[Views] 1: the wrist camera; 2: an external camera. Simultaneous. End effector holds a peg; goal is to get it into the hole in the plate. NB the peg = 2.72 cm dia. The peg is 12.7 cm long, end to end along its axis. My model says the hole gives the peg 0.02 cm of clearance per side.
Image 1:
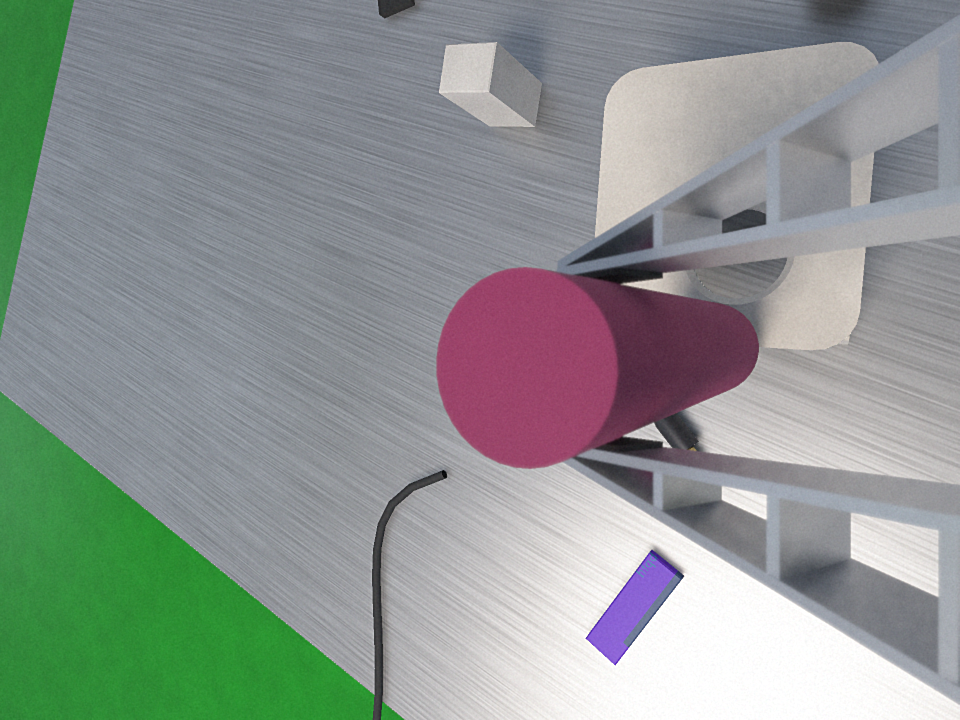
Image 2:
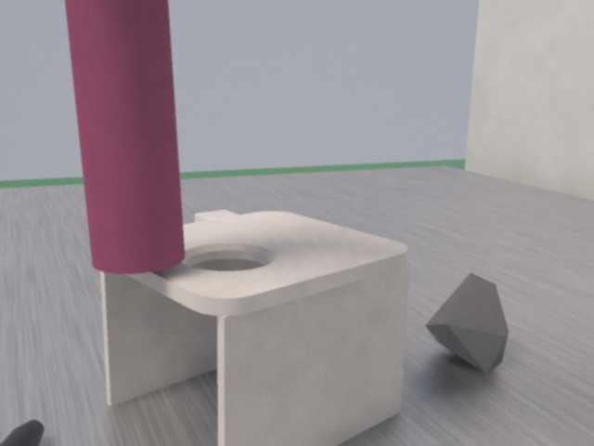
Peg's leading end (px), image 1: x=710, y=348
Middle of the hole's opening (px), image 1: x=737, y=251
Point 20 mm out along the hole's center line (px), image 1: x=727, y=241
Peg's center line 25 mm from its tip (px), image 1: x=691, y=350
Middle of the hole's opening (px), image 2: x=228, y=256
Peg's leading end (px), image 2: x=139, y=259
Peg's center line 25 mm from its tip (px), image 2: x=132, y=177
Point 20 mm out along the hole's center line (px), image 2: x=228, y=195
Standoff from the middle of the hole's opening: 3 mm
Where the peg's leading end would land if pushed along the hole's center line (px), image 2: x=139, y=269
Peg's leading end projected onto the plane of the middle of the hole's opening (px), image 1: x=712, y=348
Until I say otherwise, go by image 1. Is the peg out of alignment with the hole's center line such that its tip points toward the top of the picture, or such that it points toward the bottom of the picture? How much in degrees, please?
Up, 2°
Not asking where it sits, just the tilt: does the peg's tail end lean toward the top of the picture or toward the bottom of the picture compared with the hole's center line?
Down
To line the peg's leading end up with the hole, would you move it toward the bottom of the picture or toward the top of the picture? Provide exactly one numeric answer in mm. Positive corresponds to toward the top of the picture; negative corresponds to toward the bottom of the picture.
29
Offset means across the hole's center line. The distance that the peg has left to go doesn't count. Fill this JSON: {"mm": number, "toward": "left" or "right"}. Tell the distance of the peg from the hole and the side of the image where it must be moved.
{"mm": 7, "toward": "right"}
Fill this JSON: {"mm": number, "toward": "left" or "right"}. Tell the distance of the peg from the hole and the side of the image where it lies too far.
{"mm": 7, "toward": "left"}
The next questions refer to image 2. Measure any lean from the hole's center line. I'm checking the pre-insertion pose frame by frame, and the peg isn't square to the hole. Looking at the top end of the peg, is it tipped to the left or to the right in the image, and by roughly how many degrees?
To the left, about 3°
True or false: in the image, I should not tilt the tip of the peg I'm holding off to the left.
False
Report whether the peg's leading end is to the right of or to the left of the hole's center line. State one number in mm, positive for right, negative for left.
-27
